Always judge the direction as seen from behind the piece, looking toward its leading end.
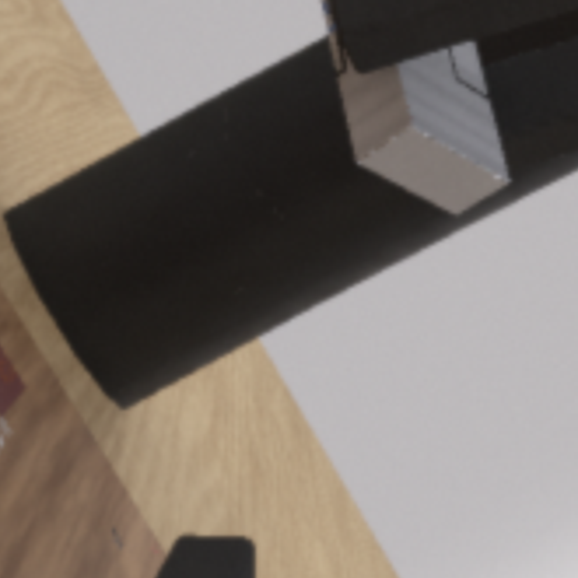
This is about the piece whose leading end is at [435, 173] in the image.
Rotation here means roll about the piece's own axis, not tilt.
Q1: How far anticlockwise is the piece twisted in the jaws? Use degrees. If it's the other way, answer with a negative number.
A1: -25.2

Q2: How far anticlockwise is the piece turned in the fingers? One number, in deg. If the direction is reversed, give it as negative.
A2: -25.2
